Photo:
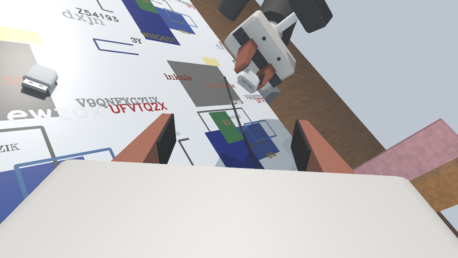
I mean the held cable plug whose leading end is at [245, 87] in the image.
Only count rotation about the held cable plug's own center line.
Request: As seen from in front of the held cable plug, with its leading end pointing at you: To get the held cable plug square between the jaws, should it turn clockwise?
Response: yes
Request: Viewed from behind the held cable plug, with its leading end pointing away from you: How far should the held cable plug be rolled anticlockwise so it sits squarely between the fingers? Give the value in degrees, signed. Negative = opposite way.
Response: +13
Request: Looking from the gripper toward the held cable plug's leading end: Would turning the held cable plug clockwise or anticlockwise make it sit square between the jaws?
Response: anticlockwise
